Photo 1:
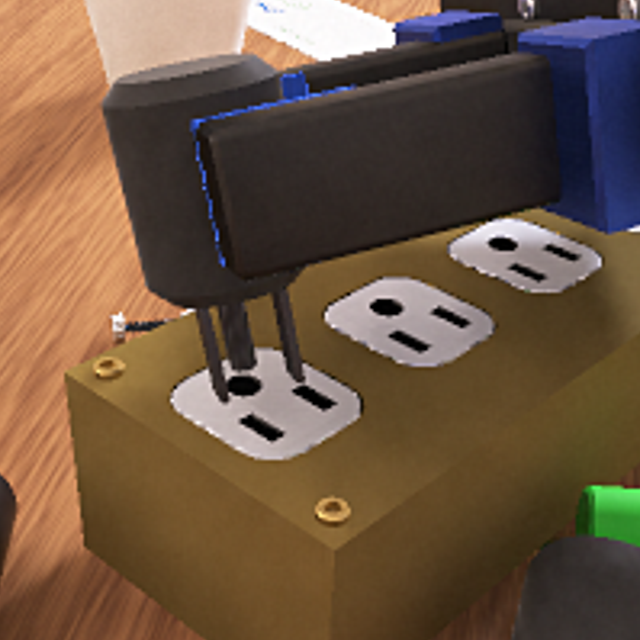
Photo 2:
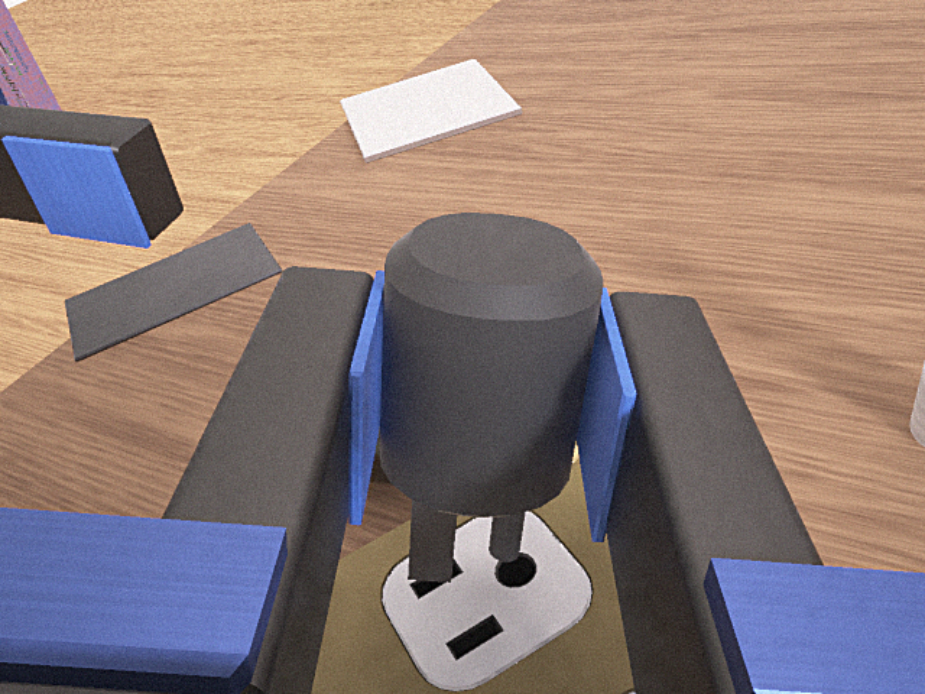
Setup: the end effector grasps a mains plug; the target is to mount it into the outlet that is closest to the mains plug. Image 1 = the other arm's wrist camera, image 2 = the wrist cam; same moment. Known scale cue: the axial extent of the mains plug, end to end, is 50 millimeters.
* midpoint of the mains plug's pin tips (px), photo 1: (252, 378)
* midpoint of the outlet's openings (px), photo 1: (267, 399)
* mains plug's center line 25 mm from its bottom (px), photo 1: (221, 233)
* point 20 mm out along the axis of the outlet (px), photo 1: (268, 298)
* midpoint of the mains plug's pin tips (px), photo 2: (465, 550)
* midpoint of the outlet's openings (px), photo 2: (483, 589)
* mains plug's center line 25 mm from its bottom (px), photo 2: (479, 416)
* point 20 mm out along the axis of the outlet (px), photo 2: (455, 504)
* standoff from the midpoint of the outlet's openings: 6.0 mm
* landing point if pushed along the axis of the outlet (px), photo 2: (473, 573)
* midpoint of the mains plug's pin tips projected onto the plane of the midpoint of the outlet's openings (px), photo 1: (252, 407)
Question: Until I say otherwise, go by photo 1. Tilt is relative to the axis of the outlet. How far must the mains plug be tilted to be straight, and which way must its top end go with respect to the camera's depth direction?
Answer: 14 degrees, top end toward the camera
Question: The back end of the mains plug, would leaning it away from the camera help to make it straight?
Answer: No
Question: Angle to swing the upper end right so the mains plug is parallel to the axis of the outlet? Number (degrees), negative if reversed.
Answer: +12
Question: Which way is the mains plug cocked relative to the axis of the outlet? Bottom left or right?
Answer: right
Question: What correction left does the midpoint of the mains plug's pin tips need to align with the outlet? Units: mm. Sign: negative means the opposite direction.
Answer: -2.5
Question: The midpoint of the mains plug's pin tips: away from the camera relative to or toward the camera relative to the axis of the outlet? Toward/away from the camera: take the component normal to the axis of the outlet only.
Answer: toward
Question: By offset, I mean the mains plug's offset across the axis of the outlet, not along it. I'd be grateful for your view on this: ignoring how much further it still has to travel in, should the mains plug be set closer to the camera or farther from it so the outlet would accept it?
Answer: farther
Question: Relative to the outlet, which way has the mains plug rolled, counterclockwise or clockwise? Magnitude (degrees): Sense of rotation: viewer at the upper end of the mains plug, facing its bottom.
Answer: 29° clockwise
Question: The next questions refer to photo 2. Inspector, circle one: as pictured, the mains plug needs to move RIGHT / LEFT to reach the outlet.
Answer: Right
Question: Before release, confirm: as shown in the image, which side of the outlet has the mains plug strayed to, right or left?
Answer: Left
